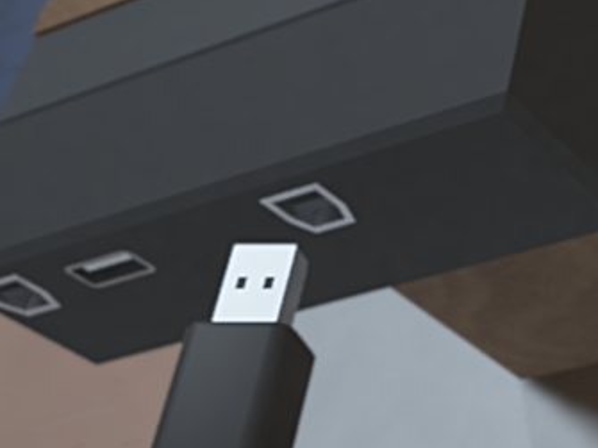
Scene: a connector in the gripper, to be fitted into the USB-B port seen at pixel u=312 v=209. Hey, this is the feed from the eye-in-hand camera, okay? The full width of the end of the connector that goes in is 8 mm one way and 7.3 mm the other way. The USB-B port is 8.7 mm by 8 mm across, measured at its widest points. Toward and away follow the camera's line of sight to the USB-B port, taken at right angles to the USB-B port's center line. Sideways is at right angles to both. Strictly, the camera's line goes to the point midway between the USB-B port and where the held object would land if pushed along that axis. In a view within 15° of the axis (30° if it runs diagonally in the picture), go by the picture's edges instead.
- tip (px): [276, 257]
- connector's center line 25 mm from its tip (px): [227, 436]
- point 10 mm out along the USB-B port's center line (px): [295, 266]
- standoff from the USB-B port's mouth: 20 mm
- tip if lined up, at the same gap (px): [277, 326]
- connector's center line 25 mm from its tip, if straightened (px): [223, 431]
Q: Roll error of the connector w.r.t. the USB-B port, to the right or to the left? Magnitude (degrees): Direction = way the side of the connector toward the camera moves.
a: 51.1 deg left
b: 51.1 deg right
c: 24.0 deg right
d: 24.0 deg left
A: c
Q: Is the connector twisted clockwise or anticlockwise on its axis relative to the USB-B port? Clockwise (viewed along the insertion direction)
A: clockwise
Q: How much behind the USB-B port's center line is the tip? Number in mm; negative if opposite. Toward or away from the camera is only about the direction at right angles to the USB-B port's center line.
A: -19
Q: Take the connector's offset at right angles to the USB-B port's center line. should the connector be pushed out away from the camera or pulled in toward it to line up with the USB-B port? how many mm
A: pushed out away from the camera, 19 mm
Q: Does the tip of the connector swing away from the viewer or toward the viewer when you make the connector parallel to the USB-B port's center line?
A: away
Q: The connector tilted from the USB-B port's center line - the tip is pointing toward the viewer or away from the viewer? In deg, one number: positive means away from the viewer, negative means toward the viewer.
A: -2.7
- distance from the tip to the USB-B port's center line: 19 mm
